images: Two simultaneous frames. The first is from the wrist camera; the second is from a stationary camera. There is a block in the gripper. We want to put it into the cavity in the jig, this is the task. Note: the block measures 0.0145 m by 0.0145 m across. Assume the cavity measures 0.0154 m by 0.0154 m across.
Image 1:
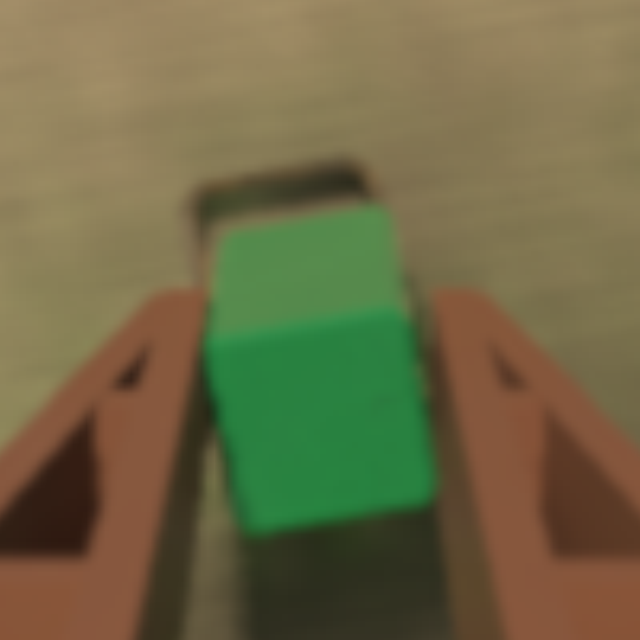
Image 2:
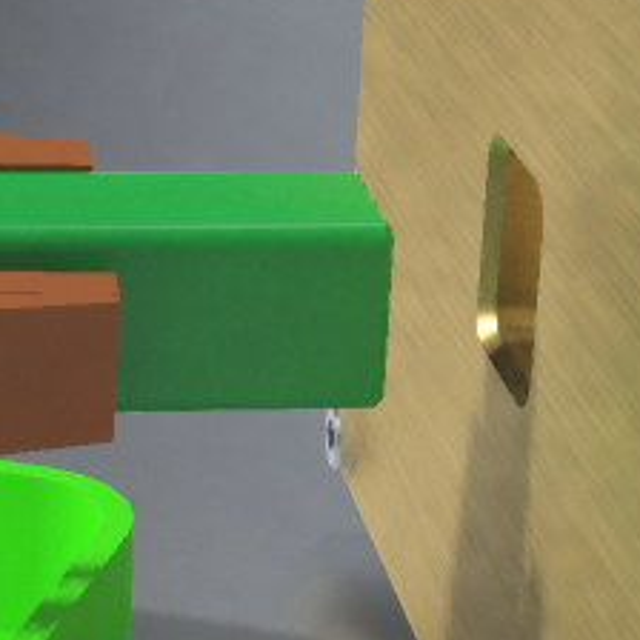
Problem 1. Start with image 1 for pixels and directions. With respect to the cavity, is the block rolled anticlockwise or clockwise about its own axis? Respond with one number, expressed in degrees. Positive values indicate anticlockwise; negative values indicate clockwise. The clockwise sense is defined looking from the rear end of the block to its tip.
-0.1
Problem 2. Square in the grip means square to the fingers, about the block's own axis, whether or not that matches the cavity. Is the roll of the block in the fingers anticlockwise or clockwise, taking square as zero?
Anticlockwise
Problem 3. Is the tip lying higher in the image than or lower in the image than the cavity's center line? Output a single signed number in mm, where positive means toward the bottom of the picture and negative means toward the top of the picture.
0
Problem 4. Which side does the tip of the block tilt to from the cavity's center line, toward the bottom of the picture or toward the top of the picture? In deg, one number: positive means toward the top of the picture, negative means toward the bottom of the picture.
0.0
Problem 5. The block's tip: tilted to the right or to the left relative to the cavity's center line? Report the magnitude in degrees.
0.0°
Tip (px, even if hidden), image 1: (319, 302)
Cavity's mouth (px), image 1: (292, 269)
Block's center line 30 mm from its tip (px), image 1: (319, 408)
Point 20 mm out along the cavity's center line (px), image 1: (289, 328)
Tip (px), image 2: (371, 287)
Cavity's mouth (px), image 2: (508, 268)
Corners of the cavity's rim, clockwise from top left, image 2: (493, 141), (540, 203), (525, 400), (479, 327)
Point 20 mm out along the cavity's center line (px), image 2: (247, 270)
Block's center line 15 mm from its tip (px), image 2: (171, 289)
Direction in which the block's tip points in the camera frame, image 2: [0.99, -0.01, 0.17]
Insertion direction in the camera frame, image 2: [0.99, -0.01, 0.17]
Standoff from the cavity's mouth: 11 mm
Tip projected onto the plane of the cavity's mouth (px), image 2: (515, 286)
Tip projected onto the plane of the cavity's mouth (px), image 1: (319, 271)
